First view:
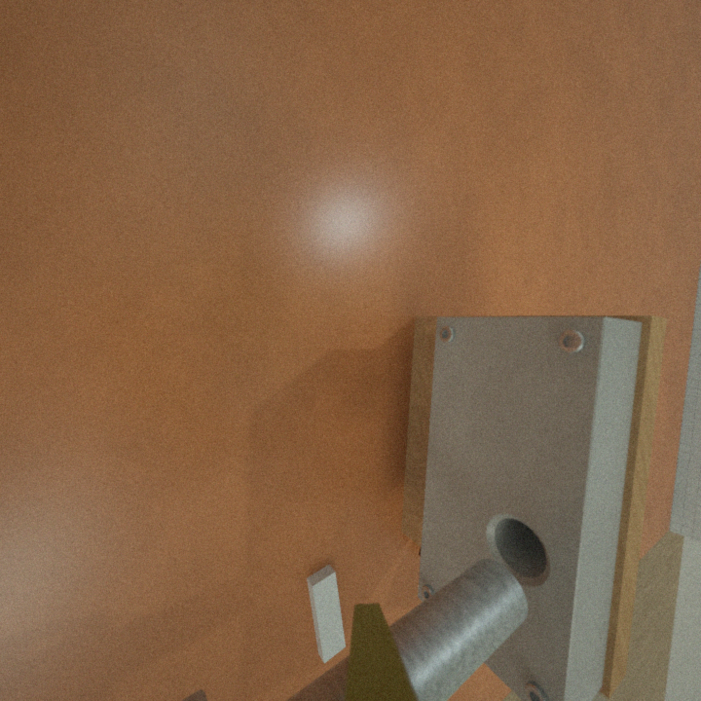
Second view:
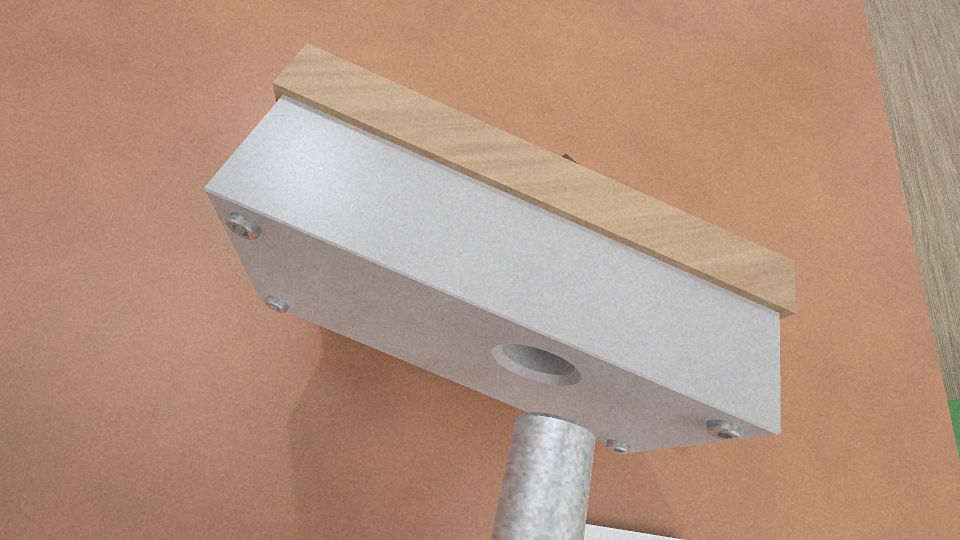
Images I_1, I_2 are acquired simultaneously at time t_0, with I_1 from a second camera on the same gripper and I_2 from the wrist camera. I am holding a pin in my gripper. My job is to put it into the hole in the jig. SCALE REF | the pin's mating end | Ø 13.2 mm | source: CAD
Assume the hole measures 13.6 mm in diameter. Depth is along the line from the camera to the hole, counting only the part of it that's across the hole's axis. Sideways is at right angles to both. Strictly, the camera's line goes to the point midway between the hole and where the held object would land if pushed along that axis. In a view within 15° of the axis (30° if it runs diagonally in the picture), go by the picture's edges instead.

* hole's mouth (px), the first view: (515, 549)
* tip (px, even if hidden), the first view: (500, 588)
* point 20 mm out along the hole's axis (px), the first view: (465, 578)
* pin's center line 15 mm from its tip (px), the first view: (461, 622)
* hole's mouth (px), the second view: (535, 365)
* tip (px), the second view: (555, 424)
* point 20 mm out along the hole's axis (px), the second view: (502, 482)
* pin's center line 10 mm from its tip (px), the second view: (544, 489)
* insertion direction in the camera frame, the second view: [0.32, -0.81, 0.49]
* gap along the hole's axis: 9.0 mm
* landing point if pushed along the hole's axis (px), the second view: (567, 374)
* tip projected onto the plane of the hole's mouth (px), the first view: (521, 574)
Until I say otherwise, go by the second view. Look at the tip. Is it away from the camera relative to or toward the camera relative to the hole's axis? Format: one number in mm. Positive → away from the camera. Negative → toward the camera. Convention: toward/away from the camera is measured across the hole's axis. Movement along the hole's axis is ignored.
-0.4
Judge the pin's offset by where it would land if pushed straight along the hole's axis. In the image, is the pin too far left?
No
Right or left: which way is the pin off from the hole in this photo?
It's off to the right.
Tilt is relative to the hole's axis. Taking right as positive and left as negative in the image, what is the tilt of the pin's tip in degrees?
-4°
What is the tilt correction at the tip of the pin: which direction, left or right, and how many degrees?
Right, 4°
